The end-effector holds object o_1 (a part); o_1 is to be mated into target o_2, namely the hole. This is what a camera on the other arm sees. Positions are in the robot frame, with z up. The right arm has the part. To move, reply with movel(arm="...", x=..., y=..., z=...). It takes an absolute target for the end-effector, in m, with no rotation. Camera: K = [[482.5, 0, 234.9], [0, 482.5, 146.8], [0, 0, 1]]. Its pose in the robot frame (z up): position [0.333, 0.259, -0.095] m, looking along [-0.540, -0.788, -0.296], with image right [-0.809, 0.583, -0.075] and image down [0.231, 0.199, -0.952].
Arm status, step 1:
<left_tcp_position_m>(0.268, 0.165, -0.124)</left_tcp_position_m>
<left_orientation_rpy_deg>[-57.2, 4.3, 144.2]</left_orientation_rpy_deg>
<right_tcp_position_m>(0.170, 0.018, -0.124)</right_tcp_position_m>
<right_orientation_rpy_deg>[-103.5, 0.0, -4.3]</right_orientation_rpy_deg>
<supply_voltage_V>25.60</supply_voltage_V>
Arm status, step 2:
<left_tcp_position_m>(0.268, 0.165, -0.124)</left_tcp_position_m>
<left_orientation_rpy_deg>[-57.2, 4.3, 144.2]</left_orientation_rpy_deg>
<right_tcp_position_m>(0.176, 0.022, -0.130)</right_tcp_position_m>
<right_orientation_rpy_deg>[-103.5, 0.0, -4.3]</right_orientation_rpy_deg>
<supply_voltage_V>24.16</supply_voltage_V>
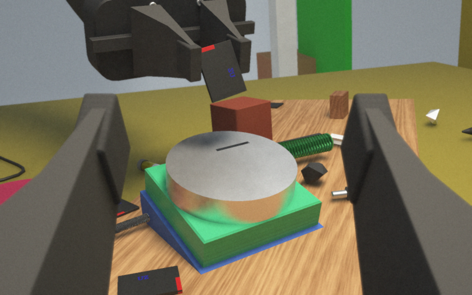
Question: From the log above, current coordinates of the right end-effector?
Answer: (0.176, 0.022, -0.130)
